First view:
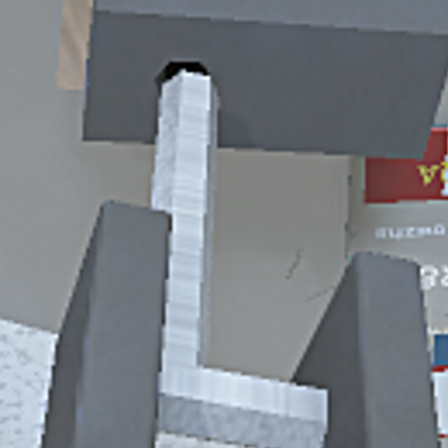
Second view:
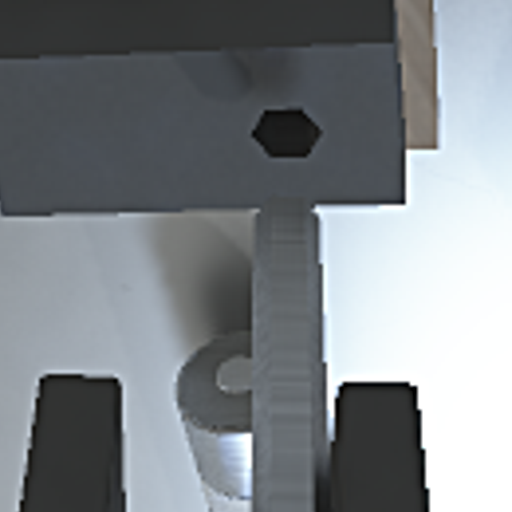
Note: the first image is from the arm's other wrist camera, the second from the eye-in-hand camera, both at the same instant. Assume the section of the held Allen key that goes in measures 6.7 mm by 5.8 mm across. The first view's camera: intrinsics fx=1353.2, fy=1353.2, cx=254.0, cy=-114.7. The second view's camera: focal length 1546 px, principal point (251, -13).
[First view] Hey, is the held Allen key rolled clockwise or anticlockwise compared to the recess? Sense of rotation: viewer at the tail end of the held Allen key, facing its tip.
clockwise
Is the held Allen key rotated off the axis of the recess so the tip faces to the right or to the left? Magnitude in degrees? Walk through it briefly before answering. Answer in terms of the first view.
Tip at (190, 89)
30 mm back along its center line: (176, 302)
If it were straight, that would be at (197, 303)
The difference has a component of 20.7 px to the left
At about 10.19 px/mm, that's 20.7 / 10.19 = 2.0 mm
Its tail end leans asin(2.0 / 30) = 4° that way, so its tip points to the right
So: right, 4°
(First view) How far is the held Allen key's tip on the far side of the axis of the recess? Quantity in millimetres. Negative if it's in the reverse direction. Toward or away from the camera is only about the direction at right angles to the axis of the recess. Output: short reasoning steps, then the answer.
The first view: tip at (190, 89), recess at (183, 81)
The second view: tip at (286, 214), recess at (286, 133)
Let g be the gap along the axis, d the offset away from the first view's camera, and s the offset to the right in the first view
s ≈ 0.8 mm
In the first view it looks 0.9 mm out along the axis: 0.69 g + 0.72 d = 0.9
In the second view it looks 8.2 mm out along the axis: 0.66 g - 0.72 d + 0.22 s = 8.2
Solving: g = 6.6 mm, d = -5.1 mm
So: -5.1
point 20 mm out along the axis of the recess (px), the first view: (186, 208)
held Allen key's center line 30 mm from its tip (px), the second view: (290, 458)
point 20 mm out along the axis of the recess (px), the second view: (274, 275)
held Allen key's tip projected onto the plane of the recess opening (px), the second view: (290, 170)
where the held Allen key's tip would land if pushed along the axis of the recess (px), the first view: (189, 50)
